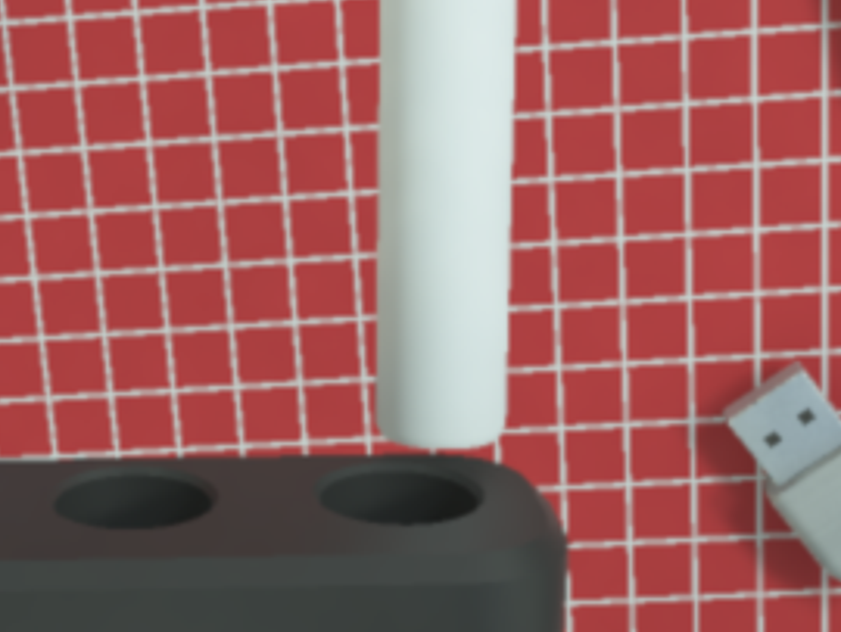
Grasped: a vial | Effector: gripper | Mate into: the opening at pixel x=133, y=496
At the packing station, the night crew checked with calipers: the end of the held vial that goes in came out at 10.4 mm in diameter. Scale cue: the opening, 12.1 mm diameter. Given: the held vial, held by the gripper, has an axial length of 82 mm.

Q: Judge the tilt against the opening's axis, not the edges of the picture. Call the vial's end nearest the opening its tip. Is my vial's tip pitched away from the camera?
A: No.
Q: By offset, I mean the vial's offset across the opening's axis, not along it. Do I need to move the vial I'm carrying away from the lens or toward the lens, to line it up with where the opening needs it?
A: I need to move it toward the lens.
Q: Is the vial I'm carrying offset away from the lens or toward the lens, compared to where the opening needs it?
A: It's offset away from the lens.
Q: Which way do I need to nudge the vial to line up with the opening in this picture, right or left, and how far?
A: Left, 24.1 mm
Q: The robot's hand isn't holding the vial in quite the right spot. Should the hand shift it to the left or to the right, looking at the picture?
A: It should shift it to the left.
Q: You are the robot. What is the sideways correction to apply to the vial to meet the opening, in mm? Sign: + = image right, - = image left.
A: -24.1 mm
